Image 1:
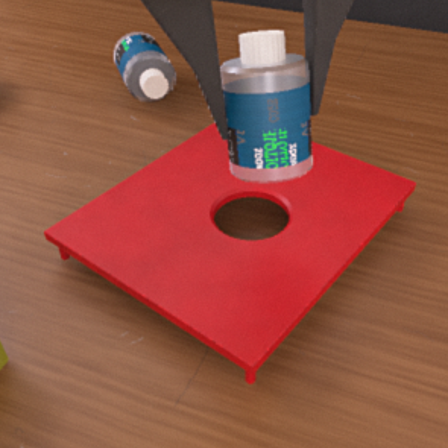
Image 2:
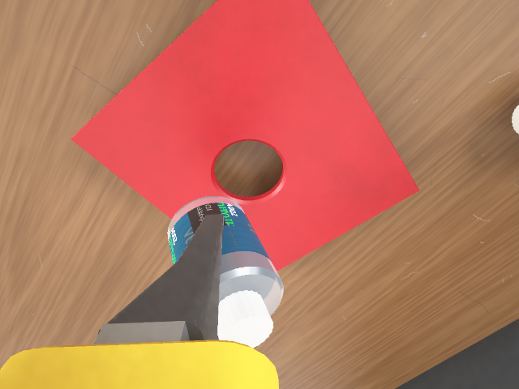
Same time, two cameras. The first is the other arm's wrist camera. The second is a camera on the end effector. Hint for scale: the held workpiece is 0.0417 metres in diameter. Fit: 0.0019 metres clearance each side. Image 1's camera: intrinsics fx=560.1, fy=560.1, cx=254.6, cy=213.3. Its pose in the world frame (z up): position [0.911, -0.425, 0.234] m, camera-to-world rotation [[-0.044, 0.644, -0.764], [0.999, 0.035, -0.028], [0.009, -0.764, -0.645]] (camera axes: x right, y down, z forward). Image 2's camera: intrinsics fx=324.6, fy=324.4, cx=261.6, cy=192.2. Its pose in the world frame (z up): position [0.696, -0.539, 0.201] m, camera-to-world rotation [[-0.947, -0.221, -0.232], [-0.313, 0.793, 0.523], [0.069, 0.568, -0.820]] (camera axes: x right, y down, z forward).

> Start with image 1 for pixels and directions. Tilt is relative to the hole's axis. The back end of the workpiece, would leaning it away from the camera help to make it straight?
No

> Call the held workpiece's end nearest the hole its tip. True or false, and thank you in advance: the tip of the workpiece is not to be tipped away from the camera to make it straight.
False

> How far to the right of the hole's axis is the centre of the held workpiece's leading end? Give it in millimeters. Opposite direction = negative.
10.5

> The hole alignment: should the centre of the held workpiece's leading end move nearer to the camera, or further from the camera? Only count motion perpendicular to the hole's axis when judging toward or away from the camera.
further

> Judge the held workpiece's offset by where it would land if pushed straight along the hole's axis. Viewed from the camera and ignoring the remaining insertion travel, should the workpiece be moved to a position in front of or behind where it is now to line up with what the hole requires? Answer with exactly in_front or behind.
behind
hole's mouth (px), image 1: [251, 212]
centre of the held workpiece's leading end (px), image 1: [271, 169]
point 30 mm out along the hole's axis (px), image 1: [251, 170]
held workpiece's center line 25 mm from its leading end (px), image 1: [268, 121]
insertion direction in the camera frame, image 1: [-0.01, 0.76, 0.64]
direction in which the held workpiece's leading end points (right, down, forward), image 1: [0.08, 0.91, 0.41]
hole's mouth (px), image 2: [249, 174]
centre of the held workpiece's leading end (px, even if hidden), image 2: [207, 227]
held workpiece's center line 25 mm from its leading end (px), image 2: [219, 259]
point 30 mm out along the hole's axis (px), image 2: [251, 201]
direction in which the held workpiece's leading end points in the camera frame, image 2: [-0.36, -0.52, 0.78]
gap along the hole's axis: 46.5 mm
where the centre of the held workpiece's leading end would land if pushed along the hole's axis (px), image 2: [212, 180]
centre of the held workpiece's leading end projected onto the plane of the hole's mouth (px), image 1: [269, 237]

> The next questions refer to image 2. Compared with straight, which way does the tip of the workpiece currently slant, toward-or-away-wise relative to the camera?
Away from the camera

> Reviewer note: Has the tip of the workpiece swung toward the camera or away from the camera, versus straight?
The tip has swung 2° away from the camera.

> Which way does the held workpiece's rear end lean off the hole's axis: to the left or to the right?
right
